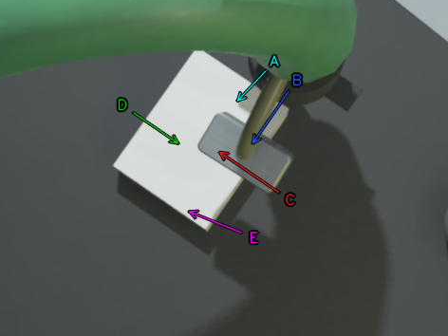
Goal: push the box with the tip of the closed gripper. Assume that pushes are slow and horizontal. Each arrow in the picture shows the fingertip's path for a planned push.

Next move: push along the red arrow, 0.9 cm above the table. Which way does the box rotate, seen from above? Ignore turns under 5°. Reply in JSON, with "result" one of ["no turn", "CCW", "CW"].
{"result": "no turn"}

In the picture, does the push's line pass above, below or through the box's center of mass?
Through it

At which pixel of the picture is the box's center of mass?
(202, 140)

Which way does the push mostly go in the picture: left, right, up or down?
left
